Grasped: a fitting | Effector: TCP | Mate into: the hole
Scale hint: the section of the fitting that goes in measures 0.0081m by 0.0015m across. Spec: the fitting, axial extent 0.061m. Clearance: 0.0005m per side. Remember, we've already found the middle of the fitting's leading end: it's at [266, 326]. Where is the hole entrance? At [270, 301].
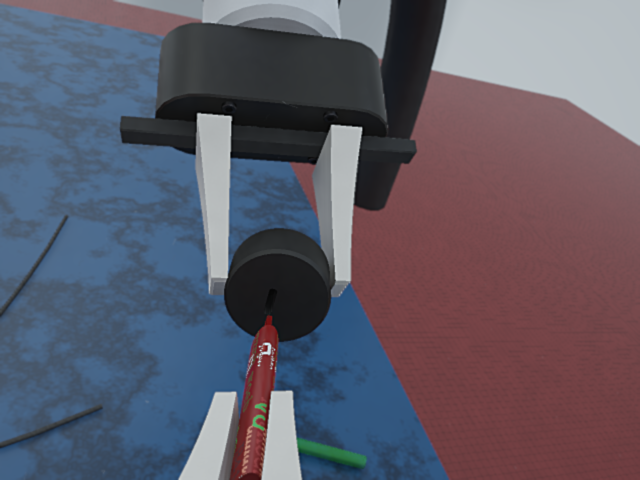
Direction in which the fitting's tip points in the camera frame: [-0.01, -0.42, 0.91]
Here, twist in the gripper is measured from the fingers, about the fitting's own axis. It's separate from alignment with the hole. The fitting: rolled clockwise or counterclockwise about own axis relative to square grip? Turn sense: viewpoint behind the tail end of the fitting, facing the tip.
Clockwise
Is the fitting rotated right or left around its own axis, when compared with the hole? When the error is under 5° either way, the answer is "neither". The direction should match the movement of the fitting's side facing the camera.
neither
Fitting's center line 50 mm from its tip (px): [250, 458]
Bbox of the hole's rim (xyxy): [263, 288, 277, 314]
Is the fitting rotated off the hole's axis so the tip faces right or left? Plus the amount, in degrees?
0°
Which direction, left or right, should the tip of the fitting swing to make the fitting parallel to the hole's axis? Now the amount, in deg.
0°
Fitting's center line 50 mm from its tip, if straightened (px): [250, 458]
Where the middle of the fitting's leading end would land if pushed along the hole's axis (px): [268, 316]
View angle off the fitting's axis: 34°
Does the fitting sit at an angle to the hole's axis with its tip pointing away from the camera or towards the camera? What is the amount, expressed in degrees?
0°
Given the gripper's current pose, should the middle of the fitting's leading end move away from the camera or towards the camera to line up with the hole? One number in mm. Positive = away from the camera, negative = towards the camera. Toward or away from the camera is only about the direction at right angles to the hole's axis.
-5.1
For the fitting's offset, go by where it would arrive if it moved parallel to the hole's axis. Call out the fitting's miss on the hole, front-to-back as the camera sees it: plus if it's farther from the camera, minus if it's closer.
+5.1 mm
